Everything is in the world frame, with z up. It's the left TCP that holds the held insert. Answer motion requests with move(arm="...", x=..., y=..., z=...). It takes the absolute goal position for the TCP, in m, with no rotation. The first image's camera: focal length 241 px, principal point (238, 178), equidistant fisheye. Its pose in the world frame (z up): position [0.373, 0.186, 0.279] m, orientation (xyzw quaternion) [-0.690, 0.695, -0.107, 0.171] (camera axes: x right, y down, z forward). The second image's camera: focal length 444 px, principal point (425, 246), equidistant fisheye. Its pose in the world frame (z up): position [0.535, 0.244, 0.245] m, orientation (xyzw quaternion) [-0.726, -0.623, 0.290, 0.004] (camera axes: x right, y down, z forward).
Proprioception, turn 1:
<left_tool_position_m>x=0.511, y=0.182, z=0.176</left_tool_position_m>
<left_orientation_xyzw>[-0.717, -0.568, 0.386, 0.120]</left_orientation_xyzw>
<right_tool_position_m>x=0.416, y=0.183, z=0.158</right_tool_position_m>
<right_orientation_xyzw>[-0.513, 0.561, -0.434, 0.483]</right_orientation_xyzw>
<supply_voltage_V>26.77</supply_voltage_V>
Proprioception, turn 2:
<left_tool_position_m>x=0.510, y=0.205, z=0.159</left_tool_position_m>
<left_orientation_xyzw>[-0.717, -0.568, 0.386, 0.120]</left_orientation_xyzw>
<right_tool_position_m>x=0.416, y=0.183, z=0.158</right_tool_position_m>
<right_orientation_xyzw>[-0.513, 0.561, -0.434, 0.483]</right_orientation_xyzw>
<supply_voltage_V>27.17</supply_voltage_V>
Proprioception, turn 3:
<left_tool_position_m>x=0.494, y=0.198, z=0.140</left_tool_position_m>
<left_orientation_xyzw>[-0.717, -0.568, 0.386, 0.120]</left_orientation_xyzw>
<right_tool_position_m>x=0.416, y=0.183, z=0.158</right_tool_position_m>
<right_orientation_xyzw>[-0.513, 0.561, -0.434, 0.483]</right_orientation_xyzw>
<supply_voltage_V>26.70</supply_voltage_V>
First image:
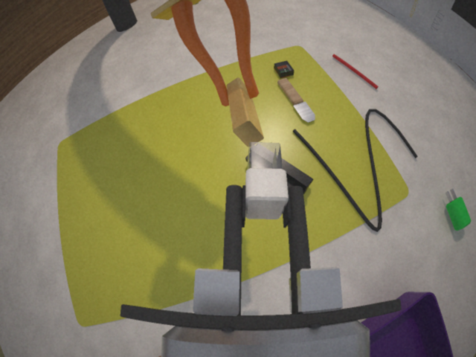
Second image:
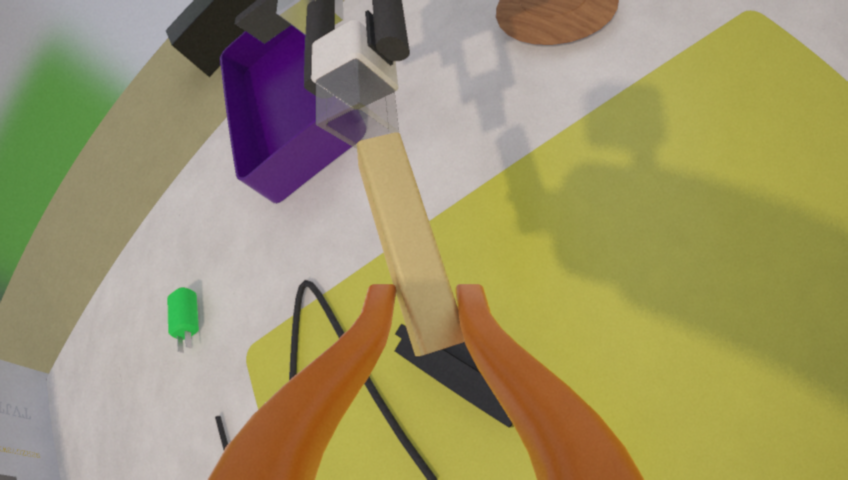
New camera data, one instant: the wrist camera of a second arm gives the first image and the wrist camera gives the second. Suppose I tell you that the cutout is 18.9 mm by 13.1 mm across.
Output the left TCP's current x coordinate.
0.494 m
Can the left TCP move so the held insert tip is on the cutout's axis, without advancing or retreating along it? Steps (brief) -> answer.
Now at x=0.494, y=0.198, z=0.140
Move by x=-0.001, y=-0.008, z=-0.004
x: 0.494 - 0.001 = 0.493
y: 0.198 - 0.008 = 0.190
z: 0.140 - 0.004 = 0.136
Answer: move(arm="left", x=0.493, y=0.190, z=0.136)
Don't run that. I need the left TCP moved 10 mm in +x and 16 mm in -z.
move(arm="left", x=0.504, y=0.198, z=0.124)
